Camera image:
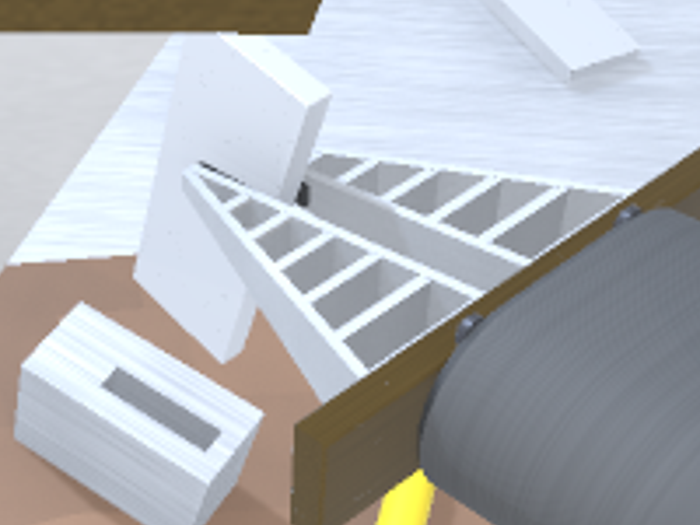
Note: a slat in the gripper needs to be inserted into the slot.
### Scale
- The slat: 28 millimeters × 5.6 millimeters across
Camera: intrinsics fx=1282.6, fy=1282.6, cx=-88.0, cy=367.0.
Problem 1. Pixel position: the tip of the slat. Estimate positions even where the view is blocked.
(186, 314)

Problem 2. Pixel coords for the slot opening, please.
(160, 408)

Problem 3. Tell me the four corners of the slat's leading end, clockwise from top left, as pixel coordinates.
(132, 278), (152, 266), (241, 352), (221, 365)

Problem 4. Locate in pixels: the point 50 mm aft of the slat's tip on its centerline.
(232, 147)

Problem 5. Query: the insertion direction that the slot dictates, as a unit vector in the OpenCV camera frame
[0.01, 0.56, 0.83]

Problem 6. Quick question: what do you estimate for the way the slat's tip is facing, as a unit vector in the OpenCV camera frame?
[0.01, 0.56, 0.83]

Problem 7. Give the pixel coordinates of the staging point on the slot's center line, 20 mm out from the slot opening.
(173, 361)

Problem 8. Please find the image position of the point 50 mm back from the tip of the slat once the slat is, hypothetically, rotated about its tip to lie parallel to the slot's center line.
(232, 147)

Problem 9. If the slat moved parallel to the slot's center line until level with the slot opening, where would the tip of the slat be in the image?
(157, 418)

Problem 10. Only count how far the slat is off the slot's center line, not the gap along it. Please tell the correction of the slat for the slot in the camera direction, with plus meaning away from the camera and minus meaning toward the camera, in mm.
+3.0 mm

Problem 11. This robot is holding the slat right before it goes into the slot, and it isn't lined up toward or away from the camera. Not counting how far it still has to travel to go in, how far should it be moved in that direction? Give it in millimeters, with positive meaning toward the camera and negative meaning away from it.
-3.0 mm

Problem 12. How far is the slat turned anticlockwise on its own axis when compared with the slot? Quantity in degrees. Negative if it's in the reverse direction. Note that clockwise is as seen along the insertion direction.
-16

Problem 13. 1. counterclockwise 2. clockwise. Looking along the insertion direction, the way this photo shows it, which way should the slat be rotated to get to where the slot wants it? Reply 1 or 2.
1

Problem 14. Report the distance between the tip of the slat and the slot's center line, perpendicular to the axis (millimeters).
3.0 mm
